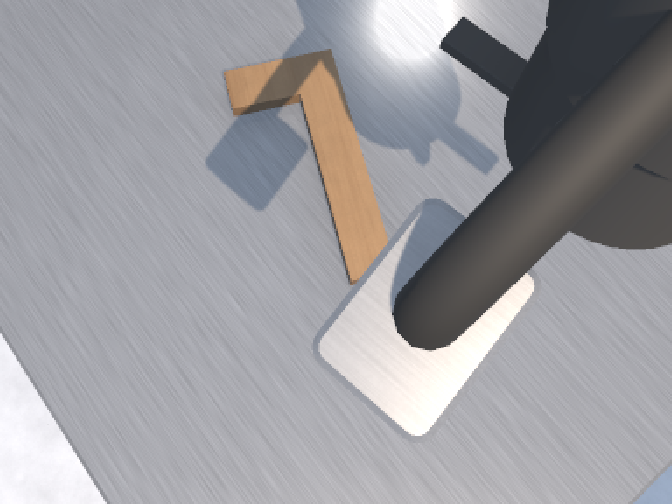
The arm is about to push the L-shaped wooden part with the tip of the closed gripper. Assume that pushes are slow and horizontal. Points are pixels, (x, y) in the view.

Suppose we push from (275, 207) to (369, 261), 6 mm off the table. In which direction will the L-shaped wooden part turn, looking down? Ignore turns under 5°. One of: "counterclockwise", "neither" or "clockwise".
counterclockwise
